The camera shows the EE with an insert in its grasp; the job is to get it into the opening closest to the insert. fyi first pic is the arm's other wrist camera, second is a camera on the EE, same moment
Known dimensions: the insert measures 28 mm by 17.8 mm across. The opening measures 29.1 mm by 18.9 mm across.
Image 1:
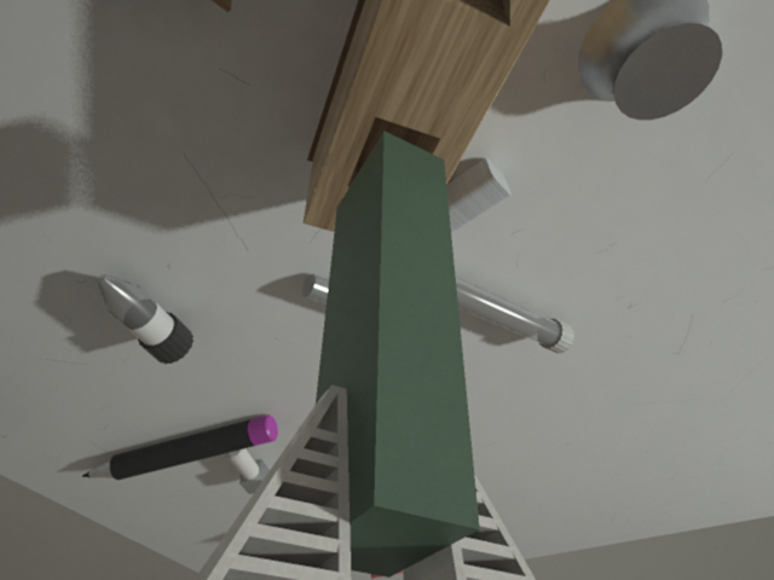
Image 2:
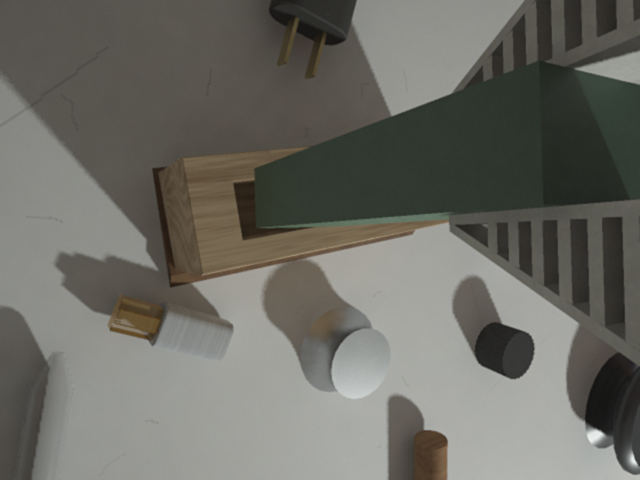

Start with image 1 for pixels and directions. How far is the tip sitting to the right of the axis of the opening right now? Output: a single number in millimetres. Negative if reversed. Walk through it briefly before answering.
Tip at x=388, y=184, opening at x=389, y=169
Gap along the axis ≈ 9.5 mm
Pushed straight in, it lands at x=388, y=163
Its miss has a component of 0.6 px left
Scale that way ≈ 3.53 px/mm
Offset = 0.6 / 3.53 = 0.2 mm
Answer: -0.2
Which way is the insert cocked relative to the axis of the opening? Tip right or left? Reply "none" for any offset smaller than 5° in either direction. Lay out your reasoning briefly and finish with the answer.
Tip at x=388, y=184
50 mm back along its center line: x=386, y=329
If it were straight, that would be at x=386, y=330
The difference has a component of 0.4 px left
At about 4.72 px/mm, that's 0.4 / 4.72 = 0.1 mm
Its rear end leans asin(0.1 / 50) = 0° that way
Answer: none
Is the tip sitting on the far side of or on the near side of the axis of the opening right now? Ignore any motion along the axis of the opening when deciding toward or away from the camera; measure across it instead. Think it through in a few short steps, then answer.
Image 1: tip at x=388, y=184, opening at x=389, y=169
Image 2: tip at x=297, y=198, opening at x=279, y=204
Let g be the gap along the axis, d the offset away from image 1's camera, and s the offset to the right in image 1
s ≈ -0.2 mm
In image 1 it looks 4.0 mm out along the axis: 0.59 g + 0.81 d = 4.0
In image 2 it looks 5.7 mm out along the axis: 0.42 g - 0.86 d + 0.3 s = 5.7
Solving: g = 9.6 mm, d = -2.0 mm
Answer: near side
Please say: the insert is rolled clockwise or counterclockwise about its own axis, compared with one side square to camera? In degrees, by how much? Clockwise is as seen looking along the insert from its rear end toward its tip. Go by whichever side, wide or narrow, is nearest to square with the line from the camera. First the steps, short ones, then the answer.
Across its tip, its midline runs from x=359, y=171 to x=416, y=197
Square to the camera, that would run from x=355, y=184 to x=421, y=184
So it's rolled about 28° clockwise
Answer: 28° clockwise
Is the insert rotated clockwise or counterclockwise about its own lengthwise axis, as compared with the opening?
clockwise
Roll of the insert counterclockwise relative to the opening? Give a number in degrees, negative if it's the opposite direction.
-8
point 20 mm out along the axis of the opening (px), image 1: x=388, y=215
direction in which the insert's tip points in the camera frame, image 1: [0.02, -0.74, 0.68]
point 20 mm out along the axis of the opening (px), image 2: x=308, y=199
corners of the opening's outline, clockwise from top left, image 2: x=232, y=180, x=313, y=171, x=321, y=225, x=242, y=240
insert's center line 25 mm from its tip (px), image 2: x=339, y=190
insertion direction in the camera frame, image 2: [-0.48, 0.01, 0.88]
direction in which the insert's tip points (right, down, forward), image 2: [-0.49, 0.02, 0.87]
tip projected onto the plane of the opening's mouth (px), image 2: x=284, y=201
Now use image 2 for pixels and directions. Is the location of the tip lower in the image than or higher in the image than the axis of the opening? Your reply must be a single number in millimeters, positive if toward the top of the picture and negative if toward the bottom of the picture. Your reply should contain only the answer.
0.8
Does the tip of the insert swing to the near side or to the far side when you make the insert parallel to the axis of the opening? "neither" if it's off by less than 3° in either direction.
neither
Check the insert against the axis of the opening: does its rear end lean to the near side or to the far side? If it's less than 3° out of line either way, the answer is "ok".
ok
